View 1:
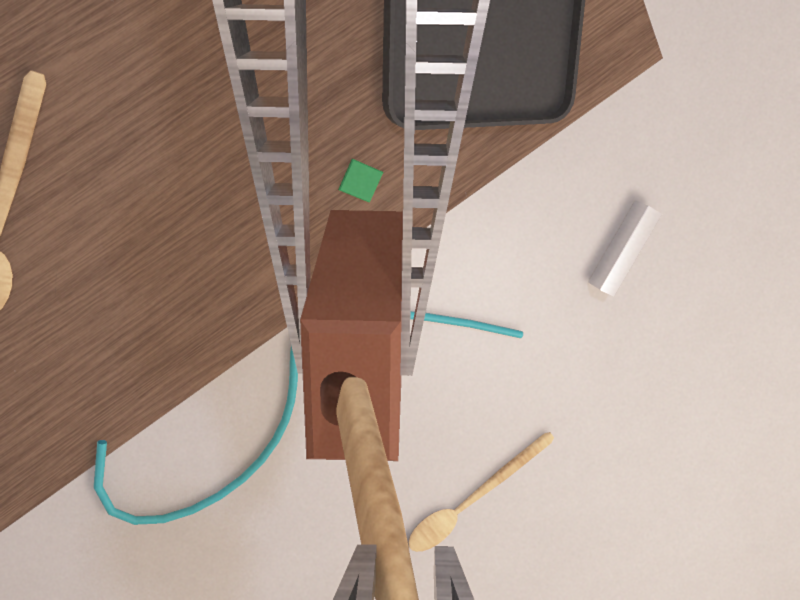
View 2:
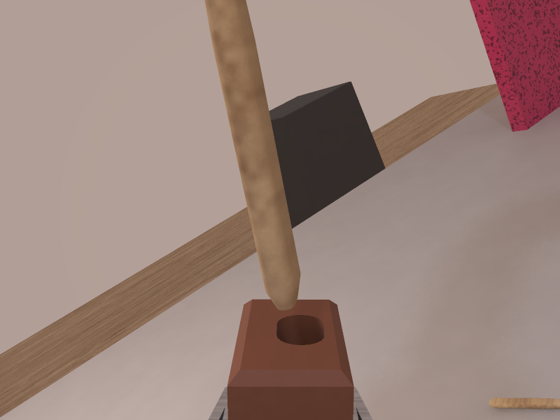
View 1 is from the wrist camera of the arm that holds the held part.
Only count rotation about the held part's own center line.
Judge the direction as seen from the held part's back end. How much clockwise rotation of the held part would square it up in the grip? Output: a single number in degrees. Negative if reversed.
-12
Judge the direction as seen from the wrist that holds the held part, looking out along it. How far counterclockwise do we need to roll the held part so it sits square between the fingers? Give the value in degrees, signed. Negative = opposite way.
12
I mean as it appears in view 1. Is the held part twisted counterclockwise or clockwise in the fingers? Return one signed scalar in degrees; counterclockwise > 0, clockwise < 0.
-12
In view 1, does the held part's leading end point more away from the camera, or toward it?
Away
